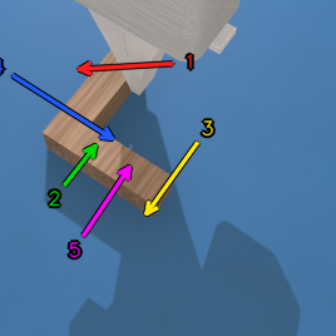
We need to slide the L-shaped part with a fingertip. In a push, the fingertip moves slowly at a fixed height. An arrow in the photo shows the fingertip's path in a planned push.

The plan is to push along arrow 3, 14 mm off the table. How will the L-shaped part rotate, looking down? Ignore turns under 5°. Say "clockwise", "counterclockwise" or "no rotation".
clockwise
